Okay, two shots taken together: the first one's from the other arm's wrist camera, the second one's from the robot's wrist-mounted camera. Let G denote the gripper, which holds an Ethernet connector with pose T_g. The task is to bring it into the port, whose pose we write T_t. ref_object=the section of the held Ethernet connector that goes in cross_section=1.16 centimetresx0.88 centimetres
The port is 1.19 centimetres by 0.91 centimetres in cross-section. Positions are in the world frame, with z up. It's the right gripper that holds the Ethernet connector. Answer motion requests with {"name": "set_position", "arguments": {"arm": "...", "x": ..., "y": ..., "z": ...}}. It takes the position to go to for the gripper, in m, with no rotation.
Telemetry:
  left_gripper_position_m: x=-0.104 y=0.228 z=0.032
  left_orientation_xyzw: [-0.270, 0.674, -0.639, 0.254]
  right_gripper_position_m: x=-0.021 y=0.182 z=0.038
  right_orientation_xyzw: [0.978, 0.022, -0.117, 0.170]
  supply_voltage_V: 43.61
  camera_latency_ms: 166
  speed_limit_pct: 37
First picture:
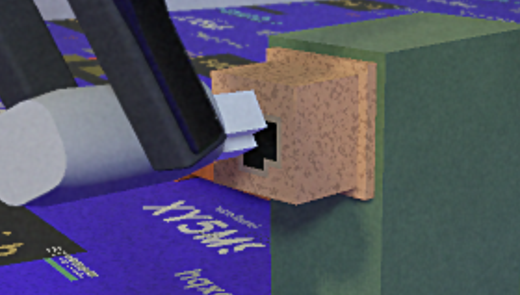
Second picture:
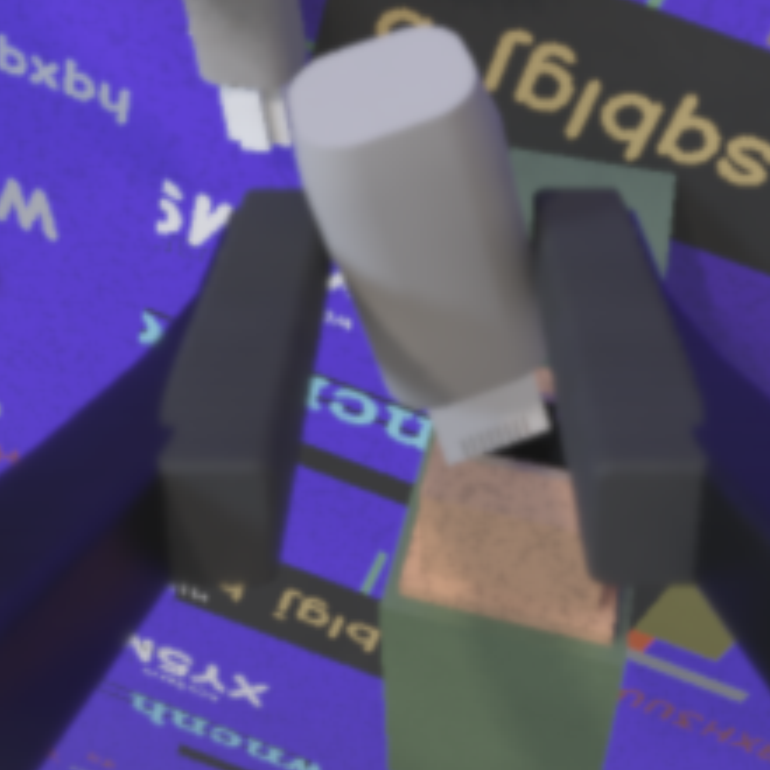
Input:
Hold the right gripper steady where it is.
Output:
{"name": "set_position", "arguments": {"arm": "right", "x": -0.021, "y": 0.182, "z": 0.038}}
